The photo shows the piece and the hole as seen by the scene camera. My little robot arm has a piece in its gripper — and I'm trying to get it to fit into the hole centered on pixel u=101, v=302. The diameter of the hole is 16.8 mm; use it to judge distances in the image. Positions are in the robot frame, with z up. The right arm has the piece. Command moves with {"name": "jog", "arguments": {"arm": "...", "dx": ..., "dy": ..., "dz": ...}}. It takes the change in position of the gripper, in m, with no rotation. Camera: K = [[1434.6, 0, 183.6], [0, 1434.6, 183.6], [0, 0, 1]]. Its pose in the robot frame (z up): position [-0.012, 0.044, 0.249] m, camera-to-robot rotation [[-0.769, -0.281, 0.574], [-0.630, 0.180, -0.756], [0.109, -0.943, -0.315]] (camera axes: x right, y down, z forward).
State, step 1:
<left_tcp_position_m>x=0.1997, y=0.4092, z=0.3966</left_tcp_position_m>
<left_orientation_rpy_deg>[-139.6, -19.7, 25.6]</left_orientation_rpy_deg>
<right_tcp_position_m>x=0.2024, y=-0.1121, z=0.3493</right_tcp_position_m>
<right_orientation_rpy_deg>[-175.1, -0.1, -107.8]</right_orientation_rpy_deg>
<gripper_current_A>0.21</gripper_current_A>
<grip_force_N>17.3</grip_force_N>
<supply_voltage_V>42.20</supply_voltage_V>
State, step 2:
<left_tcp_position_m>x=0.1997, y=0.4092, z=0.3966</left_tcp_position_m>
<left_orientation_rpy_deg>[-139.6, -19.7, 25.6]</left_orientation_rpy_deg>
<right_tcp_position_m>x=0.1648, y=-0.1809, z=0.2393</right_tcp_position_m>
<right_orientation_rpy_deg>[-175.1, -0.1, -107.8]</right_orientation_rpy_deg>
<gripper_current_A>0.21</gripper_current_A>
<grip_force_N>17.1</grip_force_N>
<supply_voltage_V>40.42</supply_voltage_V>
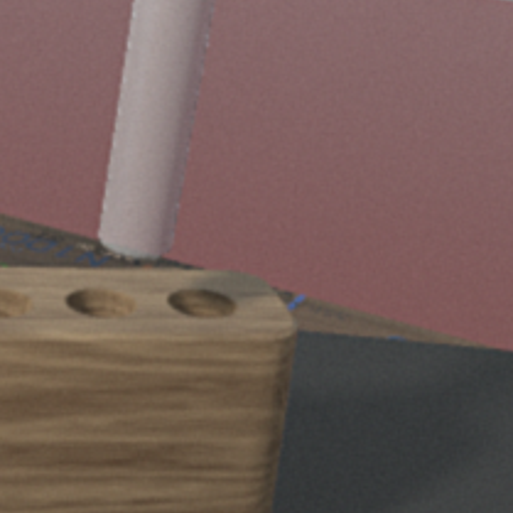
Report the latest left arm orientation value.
[-139.6, -19.7, 25.6]
